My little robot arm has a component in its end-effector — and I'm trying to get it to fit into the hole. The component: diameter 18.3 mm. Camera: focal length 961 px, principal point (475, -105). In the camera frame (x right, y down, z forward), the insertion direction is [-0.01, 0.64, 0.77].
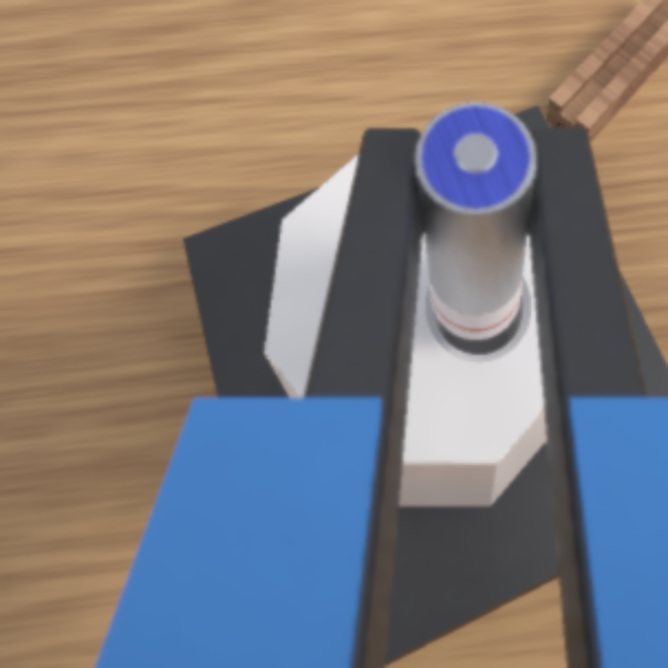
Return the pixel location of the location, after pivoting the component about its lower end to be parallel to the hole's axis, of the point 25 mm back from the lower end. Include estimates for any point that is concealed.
(477, 249)

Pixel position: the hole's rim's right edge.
(523, 307)

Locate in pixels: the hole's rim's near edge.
(476, 352)

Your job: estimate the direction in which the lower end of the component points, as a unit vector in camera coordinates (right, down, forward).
[0.00, 0.64, 0.77]

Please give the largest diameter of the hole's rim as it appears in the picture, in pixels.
94

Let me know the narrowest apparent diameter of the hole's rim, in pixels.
89

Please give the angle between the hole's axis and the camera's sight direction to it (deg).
16.7

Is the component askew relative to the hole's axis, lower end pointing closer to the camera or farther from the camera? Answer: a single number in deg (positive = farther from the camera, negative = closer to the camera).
0.1

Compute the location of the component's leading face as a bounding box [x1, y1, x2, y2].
[430, 247, 520, 340]

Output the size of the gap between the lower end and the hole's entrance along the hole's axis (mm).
6.0

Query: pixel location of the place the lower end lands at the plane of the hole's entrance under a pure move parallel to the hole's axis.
(475, 301)

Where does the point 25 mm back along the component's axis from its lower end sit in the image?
(475, 249)

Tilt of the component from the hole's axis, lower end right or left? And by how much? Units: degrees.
0.7° right

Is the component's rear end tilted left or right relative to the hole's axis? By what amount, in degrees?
0.7° left

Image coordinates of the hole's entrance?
(478, 304)

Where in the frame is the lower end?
(475, 292)

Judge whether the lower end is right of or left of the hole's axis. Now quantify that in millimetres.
0.7 mm left
